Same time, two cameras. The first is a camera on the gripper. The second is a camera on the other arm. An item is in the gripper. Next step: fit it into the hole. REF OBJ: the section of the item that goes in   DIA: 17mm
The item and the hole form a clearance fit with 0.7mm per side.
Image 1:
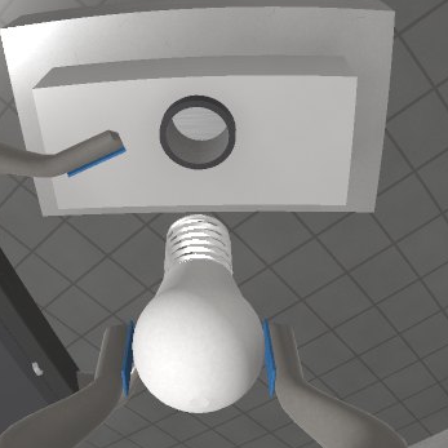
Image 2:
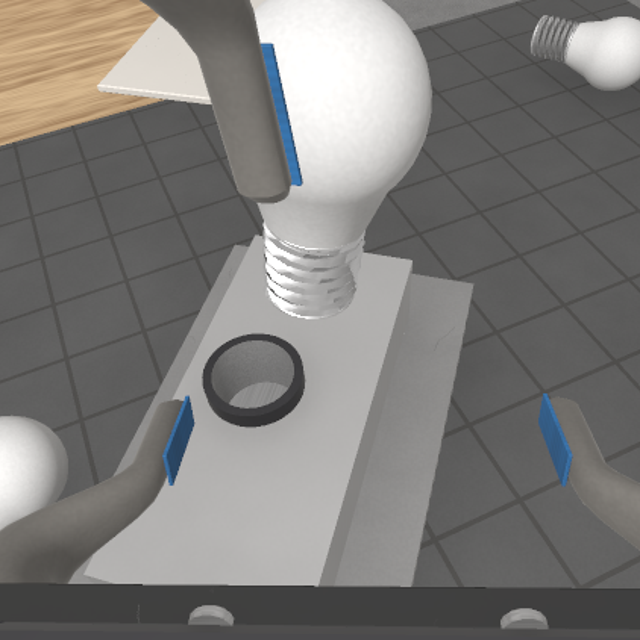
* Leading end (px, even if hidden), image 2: [309, 287]
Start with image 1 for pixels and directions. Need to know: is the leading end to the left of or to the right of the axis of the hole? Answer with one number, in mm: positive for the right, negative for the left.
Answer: 3.5
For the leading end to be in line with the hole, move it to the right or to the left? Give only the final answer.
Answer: Left
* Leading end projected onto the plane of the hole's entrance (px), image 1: [203, 181]
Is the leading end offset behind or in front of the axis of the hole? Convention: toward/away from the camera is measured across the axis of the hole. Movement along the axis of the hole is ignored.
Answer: Behind
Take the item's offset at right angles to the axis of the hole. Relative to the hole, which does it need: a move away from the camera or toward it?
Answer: toward
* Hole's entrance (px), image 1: [197, 136]
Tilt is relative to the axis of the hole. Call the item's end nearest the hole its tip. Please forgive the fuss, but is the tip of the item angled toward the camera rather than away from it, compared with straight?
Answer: Yes
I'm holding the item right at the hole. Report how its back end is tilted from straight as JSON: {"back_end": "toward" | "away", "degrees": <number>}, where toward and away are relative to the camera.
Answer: {"back_end": "away", "degrees": 6}
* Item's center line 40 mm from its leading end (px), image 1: [198, 364]
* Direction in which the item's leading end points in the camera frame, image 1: [0.03, -0.74, 0.67]
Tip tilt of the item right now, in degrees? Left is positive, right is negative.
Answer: +5°
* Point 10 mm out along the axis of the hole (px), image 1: [195, 150]
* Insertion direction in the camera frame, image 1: [0.10, -0.65, 0.75]
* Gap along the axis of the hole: 30.2 mm
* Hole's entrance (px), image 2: [252, 373]
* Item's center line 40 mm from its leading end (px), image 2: [327, 72]
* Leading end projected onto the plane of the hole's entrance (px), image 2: [320, 382]
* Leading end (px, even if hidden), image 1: [197, 237]
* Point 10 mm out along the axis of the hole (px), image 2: [245, 345]
